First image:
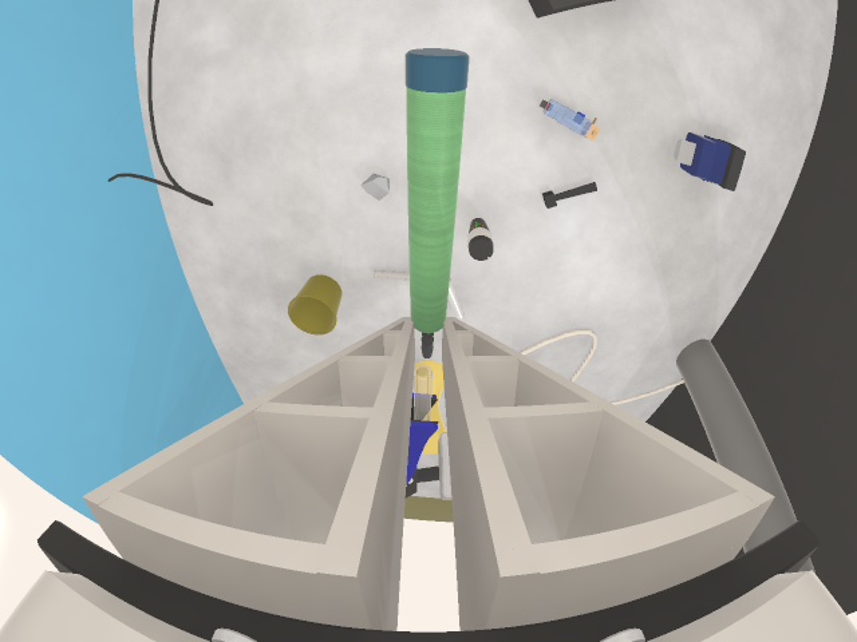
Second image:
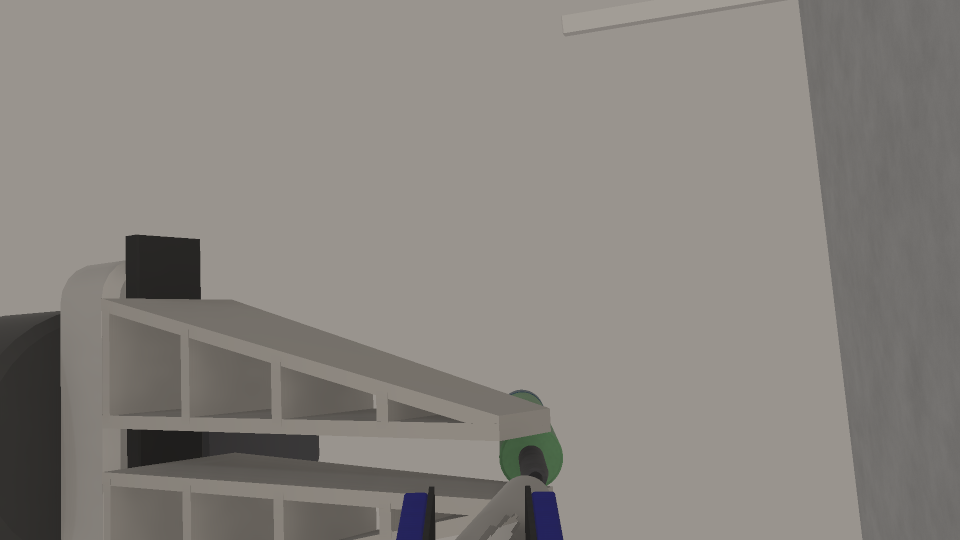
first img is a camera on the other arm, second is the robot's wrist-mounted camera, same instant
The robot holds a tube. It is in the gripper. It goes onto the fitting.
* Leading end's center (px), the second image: (525, 502)
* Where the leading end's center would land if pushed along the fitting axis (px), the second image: (524, 489)

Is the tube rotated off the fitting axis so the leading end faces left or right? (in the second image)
Right
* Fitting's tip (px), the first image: (427, 354)
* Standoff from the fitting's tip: 11 mm

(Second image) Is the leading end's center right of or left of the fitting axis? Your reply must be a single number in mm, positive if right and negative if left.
-2
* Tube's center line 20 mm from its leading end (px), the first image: (422, 396)
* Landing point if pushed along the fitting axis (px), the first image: (422, 358)
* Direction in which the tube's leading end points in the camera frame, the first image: [0.01, -0.73, -0.68]
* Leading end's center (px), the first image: (422, 371)
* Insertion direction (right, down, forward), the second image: [0.02, 0.05, 1.00]

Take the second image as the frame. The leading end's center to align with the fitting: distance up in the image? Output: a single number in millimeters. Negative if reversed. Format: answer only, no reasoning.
2
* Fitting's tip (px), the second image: (535, 478)
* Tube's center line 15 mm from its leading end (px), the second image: (511, 521)

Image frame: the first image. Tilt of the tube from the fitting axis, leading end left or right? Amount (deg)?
1° left

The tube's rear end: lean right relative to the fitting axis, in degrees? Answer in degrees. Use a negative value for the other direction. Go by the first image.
1

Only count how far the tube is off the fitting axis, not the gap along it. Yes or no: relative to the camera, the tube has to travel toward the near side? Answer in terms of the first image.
No

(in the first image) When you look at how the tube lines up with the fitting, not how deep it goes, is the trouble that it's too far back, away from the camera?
No

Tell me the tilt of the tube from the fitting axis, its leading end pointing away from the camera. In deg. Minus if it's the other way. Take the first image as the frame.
9
